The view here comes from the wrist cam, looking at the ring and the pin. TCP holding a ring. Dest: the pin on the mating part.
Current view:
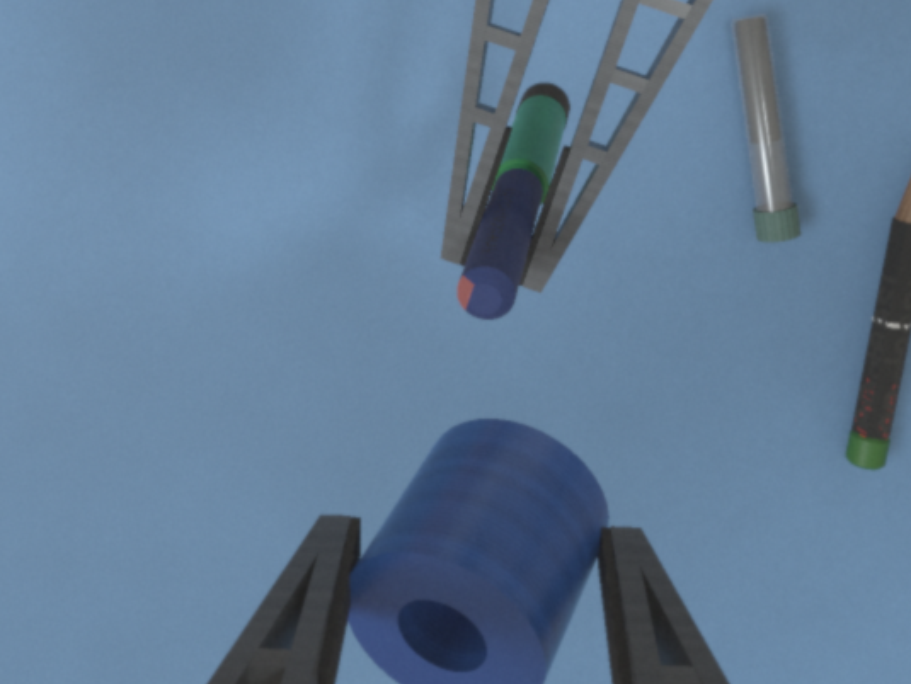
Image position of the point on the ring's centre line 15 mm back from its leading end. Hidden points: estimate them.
(458, 604)
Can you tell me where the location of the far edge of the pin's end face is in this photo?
(480, 313)
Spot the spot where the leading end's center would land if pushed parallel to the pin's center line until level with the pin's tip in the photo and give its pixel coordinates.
(553, 306)
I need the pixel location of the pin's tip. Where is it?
(484, 299)
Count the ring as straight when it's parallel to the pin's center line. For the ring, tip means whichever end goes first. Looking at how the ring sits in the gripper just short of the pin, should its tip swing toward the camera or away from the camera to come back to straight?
Its tip should swing 11° away from the camera.
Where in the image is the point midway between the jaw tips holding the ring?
(479, 539)
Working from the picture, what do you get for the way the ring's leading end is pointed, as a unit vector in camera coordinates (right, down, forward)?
[0.38, -0.47, 0.80]
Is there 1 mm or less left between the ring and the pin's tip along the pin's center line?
No
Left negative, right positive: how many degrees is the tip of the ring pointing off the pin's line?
12°
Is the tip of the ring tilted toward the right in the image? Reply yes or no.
yes
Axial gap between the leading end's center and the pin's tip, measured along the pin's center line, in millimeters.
42.1 mm
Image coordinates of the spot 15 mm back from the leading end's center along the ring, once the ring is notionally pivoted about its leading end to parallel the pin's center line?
(497, 594)
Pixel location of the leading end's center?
(517, 494)
